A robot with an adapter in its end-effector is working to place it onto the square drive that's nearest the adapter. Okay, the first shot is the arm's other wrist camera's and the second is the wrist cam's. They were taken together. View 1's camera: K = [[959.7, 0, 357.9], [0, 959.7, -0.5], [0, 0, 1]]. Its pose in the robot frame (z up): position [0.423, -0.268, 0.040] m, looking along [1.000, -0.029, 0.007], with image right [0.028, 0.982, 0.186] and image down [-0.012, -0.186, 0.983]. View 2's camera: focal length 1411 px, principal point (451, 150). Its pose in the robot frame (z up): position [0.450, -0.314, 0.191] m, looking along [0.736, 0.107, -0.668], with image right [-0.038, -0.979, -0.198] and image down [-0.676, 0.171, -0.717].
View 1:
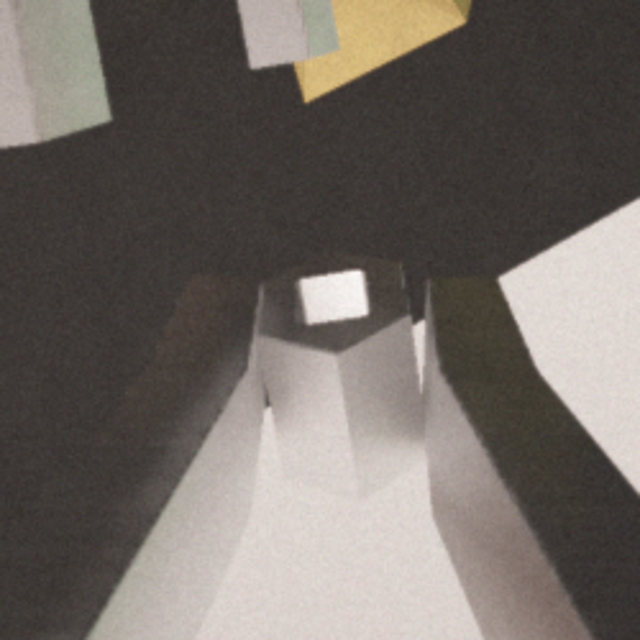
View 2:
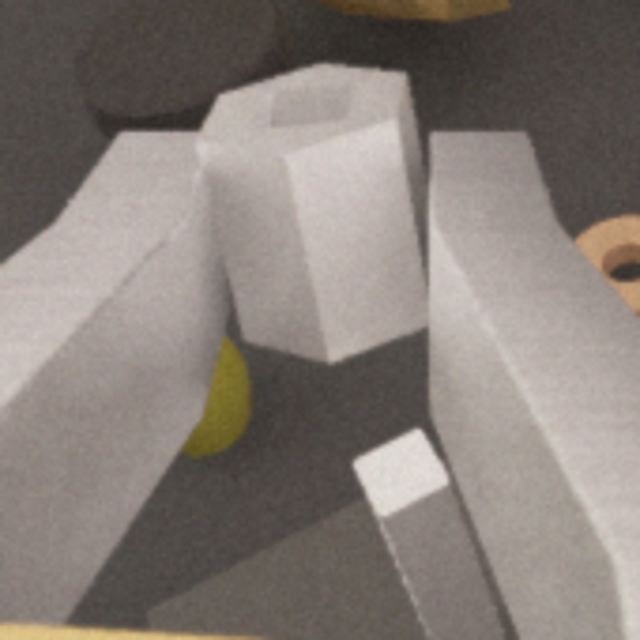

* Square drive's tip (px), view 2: (400, 472)
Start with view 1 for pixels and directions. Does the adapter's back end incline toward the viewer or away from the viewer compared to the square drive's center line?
Away
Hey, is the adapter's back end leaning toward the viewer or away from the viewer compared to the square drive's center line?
Away
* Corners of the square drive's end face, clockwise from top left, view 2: (352, 462), (419, 427), (450, 481), (381, 518)
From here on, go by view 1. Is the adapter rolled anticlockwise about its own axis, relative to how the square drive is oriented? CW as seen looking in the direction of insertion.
No
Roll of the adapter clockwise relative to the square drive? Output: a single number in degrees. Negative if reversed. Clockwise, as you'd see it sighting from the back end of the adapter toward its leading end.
26
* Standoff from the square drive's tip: 32 mm
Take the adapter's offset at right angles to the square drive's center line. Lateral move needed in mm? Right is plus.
1 mm
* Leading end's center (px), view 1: (331, 296)
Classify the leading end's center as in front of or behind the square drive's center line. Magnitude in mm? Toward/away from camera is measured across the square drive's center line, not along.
0 mm
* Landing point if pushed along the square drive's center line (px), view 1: (286, 61)
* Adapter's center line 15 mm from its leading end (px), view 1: (346, 387)
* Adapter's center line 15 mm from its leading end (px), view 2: (320, 182)
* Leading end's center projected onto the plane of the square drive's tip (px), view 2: (410, 474)
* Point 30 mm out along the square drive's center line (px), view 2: (340, 317)
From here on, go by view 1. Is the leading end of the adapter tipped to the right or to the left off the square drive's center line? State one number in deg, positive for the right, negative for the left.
1
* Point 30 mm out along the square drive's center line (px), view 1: (337, 276)
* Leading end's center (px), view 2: (345, 305)
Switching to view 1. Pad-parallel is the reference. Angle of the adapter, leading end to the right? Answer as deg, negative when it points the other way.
-8
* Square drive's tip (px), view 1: (296, 59)
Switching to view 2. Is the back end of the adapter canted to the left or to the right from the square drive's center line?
Right
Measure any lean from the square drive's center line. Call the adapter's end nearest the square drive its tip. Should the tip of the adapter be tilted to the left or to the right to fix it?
The tip should be tilted to the right.
